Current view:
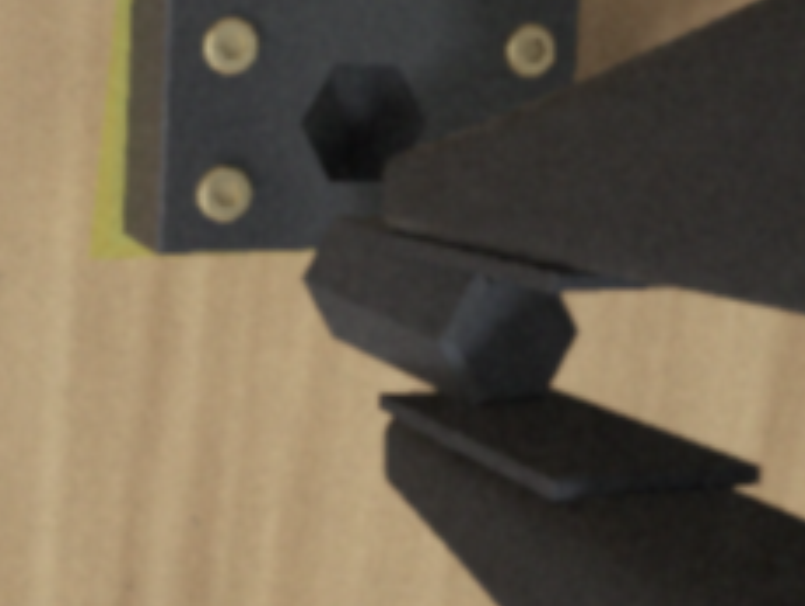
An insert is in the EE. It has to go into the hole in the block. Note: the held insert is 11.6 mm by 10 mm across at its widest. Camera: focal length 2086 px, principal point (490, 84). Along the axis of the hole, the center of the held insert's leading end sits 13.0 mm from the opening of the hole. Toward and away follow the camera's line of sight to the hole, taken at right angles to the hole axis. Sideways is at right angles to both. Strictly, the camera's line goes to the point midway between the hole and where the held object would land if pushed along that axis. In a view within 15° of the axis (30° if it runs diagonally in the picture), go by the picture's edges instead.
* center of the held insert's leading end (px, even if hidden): (361, 273)
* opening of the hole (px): (364, 123)
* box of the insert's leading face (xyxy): [310, 222, 410, 324]
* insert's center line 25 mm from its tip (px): (505, 334)
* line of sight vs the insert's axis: 27°
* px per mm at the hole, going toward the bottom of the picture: 11.3
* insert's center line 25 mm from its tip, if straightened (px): (491, 339)
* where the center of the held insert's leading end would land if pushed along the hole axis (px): (306, 244)
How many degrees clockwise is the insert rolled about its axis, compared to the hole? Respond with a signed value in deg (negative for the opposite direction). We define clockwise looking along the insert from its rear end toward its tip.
-1
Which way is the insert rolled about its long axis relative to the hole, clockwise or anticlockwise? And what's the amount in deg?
anticlockwise, 1°
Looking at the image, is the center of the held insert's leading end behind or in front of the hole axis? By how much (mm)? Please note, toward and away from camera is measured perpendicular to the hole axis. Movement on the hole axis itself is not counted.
in front, 0.6 mm
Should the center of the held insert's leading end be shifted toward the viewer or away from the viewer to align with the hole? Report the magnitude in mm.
away, 0.6 mm
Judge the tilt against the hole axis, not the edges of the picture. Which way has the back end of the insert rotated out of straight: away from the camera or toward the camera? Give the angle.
Away from the camera, 2°
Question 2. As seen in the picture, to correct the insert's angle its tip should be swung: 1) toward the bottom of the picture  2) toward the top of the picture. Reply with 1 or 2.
2
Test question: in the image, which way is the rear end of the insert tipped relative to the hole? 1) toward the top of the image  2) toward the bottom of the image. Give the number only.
1
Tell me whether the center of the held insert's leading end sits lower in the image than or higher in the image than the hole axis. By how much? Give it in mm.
lower, 11.9 mm
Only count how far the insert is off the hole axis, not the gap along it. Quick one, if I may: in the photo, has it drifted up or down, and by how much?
Down, 11.9 mm
